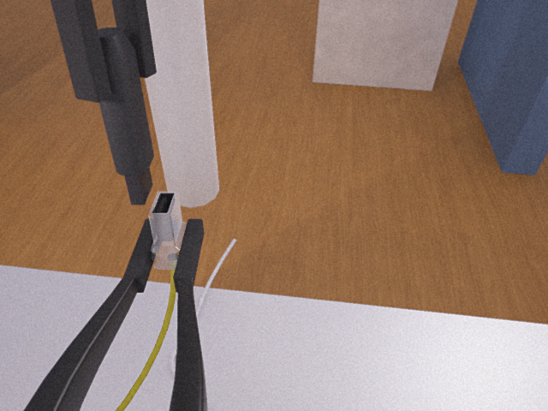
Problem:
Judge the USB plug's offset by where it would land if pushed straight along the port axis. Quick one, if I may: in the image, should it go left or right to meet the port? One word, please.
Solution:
right
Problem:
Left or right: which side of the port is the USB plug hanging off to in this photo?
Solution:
left
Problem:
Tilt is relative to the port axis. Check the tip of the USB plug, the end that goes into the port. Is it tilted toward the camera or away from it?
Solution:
Away from it
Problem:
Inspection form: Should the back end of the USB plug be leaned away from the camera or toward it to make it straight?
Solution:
The back end should be leaned 2° away from the camera.
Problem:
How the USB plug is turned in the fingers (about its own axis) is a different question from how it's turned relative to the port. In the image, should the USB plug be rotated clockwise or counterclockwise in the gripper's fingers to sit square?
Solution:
clockwise
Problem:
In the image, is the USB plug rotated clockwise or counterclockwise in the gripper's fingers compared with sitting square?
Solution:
counterclockwise
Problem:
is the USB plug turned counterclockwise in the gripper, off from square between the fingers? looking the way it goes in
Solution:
yes
